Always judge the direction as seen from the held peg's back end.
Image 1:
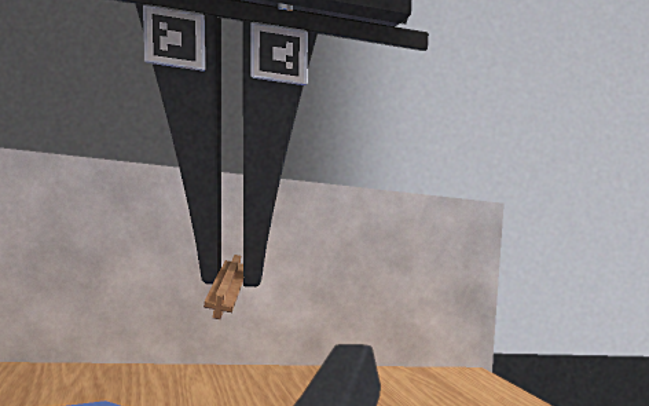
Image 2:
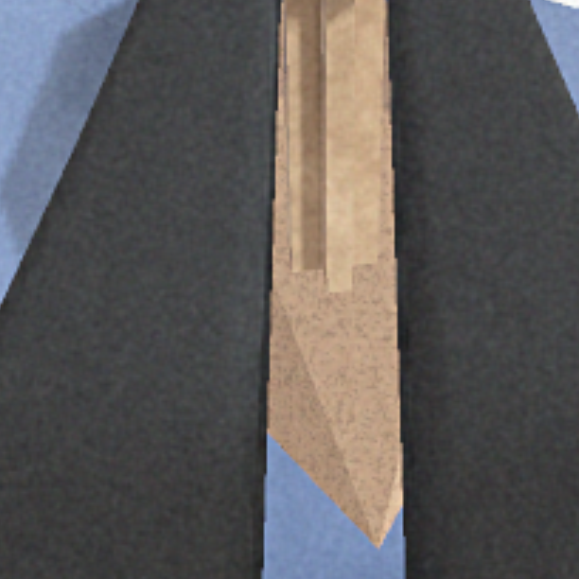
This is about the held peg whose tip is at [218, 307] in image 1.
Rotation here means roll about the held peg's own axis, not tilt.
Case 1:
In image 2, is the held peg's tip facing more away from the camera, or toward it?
away

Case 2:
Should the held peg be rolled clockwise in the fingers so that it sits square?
yes
